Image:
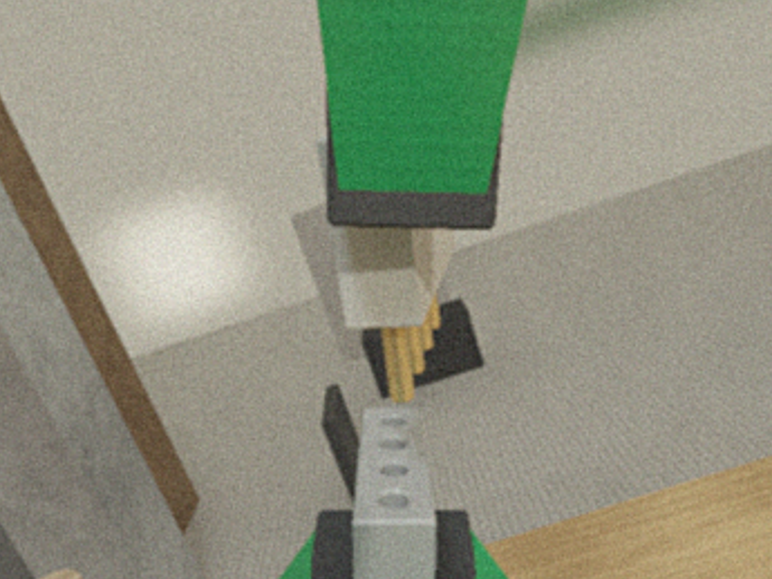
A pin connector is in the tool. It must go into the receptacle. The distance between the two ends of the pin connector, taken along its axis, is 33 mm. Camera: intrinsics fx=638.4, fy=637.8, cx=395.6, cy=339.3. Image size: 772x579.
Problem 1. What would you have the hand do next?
Swing the pin connector's tail end 7 deg right and 5 deg farther from the camera, pivoting on its leading end. Turn it 12 deg counterclockwise, as seen from its tail end. Shift the pin connector 0.004 m left and 0.003 m closer to the camera. Then guide it straight in.

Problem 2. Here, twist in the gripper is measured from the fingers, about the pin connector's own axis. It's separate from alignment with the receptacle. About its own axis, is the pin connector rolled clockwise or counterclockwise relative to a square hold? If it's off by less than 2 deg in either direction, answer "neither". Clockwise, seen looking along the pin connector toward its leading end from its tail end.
Clockwise
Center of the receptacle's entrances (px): x=393, y=454
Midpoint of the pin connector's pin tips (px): x=418, y=357
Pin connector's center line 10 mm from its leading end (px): x=410, y=292
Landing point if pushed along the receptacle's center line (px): x=416, y=446
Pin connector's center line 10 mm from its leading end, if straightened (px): x=419, y=290
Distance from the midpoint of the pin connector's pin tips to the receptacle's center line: 0.004 m
